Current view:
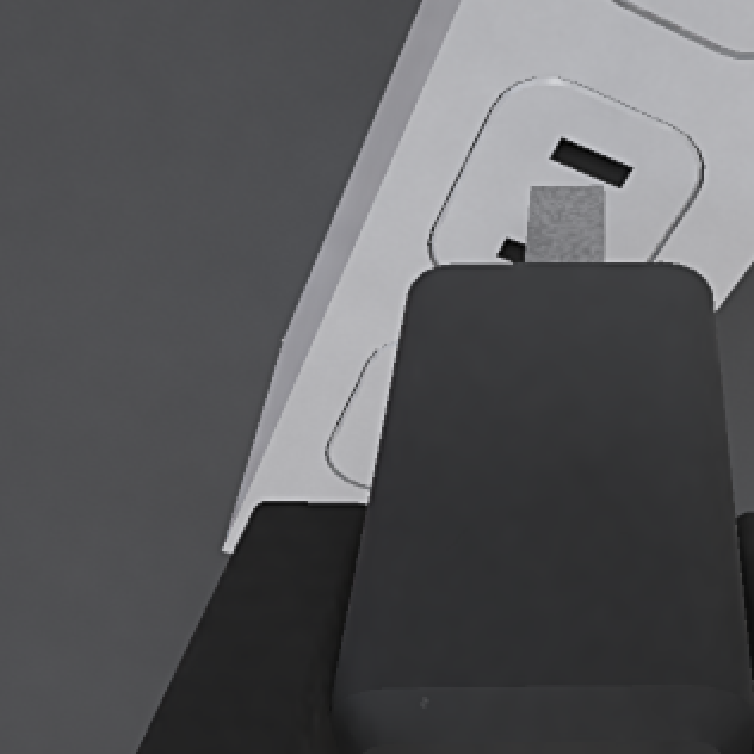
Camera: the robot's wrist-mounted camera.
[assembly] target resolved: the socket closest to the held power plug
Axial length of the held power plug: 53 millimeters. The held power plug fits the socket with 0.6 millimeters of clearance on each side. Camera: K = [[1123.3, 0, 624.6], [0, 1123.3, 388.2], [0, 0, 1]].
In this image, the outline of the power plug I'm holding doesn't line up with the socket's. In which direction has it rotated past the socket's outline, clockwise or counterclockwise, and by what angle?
Counterclockwise, 27.5°.
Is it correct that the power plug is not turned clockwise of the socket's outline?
Yes
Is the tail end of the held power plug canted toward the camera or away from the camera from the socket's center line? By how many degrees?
Away, 1.1°
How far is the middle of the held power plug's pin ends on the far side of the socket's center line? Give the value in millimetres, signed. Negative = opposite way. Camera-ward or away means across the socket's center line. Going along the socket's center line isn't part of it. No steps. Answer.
-2
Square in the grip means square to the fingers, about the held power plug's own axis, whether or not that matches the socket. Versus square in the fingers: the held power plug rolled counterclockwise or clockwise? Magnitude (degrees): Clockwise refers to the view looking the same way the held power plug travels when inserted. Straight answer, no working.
Counterclockwise, 3.5°
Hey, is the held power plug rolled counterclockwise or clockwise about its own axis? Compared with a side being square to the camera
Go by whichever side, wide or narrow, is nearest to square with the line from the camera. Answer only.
Counterclockwise
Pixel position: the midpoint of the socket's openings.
(562, 213)
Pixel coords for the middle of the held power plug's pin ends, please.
(570, 248)
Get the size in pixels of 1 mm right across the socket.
10.4
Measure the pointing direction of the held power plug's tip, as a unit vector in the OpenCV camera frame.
[-0.01, -0.72, 0.70]
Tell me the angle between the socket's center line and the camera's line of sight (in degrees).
35.9°
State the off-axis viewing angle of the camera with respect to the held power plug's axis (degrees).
38.7°
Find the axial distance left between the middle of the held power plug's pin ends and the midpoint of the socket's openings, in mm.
8 mm
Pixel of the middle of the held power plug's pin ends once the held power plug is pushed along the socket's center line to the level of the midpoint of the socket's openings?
(571, 197)
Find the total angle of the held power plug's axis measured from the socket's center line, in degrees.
1.2°
